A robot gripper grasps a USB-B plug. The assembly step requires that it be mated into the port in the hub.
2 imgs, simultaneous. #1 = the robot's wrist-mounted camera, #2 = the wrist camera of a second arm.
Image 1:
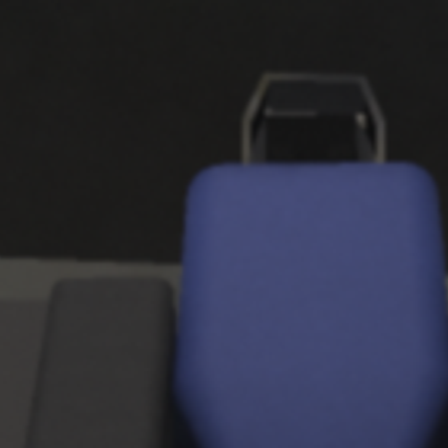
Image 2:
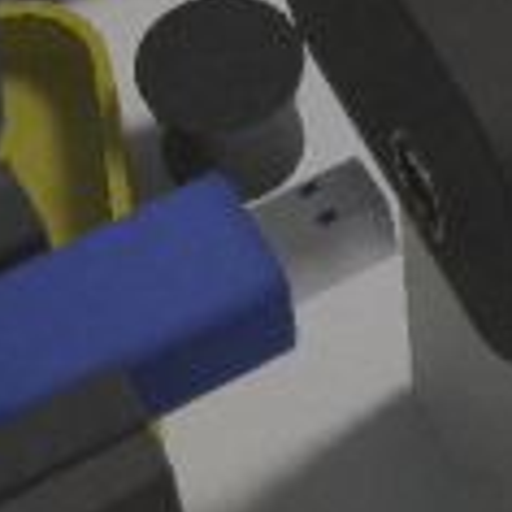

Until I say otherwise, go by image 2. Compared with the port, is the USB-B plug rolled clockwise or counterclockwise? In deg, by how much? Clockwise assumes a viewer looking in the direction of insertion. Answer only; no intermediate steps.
2° counterclockwise
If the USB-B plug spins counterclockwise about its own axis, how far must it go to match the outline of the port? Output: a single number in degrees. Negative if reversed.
-2
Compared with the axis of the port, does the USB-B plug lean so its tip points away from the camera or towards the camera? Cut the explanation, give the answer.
away
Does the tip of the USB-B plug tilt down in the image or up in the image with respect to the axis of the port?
up
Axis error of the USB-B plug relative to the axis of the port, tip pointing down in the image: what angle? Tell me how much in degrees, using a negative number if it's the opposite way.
-2
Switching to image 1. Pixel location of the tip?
[311, 164]
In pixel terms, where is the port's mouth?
[313, 133]
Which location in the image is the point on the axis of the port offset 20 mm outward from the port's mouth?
[299, 285]
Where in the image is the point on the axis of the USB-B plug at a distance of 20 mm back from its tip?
[314, 321]
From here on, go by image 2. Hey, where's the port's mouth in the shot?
[416, 179]
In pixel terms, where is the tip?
[375, 199]
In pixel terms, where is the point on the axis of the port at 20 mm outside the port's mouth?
[219, 269]
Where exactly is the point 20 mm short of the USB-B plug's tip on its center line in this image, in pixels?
[179, 296]
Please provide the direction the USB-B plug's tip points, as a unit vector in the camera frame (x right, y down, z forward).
[0.88, -0.38, 0.30]
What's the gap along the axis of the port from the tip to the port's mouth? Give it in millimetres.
4 mm
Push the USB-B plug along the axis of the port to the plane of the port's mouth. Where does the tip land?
[417, 180]
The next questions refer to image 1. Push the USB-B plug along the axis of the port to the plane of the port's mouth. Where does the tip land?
[314, 133]
